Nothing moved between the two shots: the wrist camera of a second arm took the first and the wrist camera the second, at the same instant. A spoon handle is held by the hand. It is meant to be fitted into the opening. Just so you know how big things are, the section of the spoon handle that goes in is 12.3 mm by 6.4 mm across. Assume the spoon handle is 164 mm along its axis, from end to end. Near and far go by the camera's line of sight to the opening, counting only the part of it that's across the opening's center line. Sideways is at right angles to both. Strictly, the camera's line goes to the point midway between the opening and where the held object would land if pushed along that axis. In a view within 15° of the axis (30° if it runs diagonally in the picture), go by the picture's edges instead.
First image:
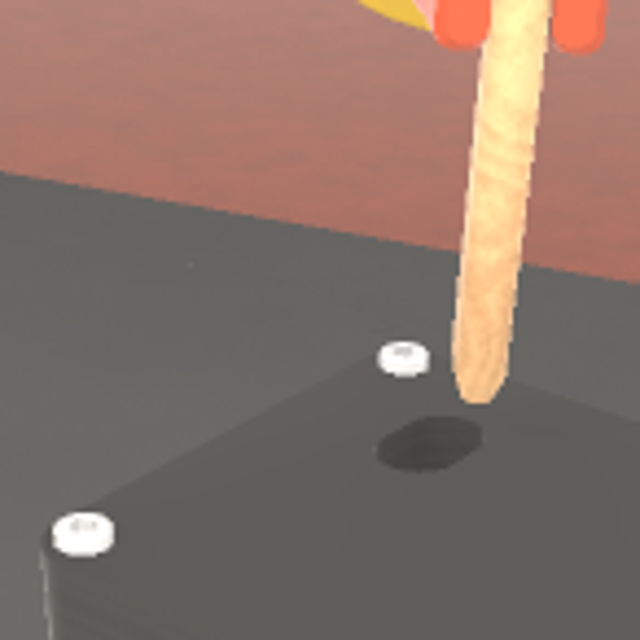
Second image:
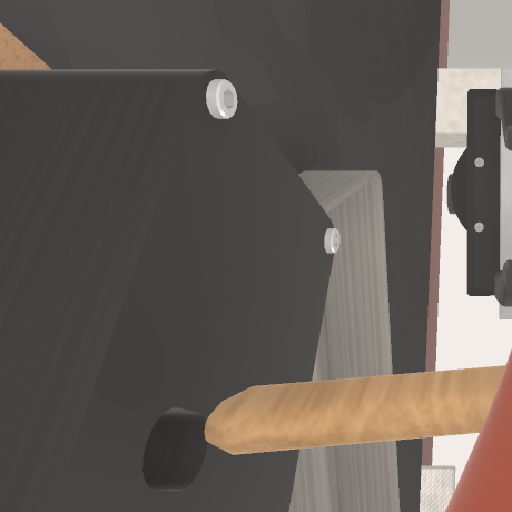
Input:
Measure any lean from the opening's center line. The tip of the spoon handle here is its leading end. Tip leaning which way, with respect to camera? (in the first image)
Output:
Away from the camera.

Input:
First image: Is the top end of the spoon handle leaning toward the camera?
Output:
Yes

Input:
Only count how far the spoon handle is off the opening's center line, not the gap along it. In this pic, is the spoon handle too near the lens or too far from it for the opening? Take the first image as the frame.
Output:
Too far

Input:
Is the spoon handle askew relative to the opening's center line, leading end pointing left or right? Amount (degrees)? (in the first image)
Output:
left, 3 degrees

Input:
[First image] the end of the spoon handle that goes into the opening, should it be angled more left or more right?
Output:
right

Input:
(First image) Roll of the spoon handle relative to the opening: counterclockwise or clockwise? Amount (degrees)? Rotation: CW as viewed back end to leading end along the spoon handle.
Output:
counterclockwise, 38 degrees
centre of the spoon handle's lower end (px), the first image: (475, 389)
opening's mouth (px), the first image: (431, 443)
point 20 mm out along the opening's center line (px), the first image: (435, 295)
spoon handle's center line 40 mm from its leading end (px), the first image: (509, 80)
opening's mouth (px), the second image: (178, 449)
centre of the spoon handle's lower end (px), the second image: (216, 421)
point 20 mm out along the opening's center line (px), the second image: (310, 449)
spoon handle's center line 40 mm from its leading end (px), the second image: (487, 397)
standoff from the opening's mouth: 7.0 mm
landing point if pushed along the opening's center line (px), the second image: (169, 421)
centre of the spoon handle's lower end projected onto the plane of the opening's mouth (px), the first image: (473, 439)

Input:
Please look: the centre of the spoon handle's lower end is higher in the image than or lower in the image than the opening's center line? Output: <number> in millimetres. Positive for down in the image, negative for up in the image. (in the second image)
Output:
-3.9

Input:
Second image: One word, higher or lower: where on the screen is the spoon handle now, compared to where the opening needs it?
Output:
higher
